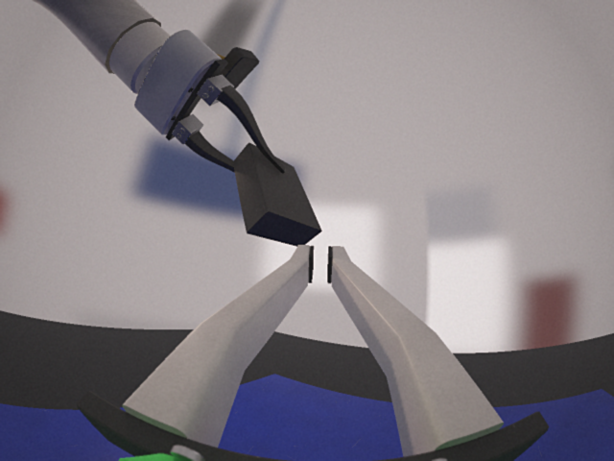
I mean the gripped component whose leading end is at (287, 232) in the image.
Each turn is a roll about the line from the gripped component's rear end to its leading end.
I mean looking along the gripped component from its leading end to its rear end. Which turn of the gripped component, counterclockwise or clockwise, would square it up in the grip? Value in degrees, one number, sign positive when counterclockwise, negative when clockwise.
1.2

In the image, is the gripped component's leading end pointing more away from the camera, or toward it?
toward
